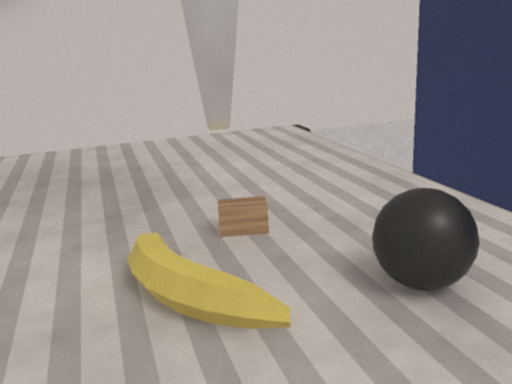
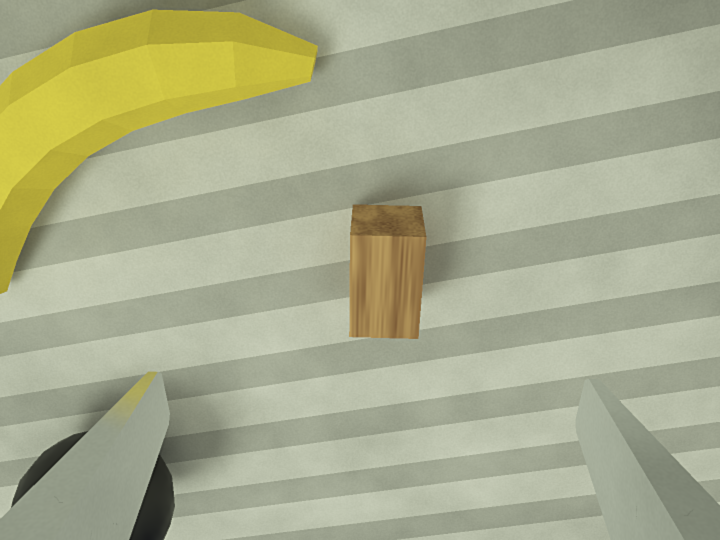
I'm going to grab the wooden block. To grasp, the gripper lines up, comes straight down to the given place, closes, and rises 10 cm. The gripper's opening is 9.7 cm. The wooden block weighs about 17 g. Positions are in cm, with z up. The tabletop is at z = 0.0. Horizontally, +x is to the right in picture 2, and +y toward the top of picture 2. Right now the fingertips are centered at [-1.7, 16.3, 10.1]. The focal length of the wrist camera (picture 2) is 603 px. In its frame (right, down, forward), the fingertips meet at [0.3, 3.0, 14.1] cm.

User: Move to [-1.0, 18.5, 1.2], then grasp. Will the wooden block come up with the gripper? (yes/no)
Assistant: no

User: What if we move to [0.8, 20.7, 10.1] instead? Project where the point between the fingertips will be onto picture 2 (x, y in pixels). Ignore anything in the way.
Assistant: [502, 230]

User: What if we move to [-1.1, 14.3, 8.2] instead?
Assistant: [394, 406]

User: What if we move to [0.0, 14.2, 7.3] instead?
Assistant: [428, 388]

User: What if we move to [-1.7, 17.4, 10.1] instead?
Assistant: [371, 362]

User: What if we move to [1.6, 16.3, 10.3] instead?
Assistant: [514, 405]

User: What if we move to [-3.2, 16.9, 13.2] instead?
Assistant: [292, 486]

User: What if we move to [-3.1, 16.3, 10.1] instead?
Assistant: [311, 396]

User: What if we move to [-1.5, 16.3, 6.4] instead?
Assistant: [380, 309]
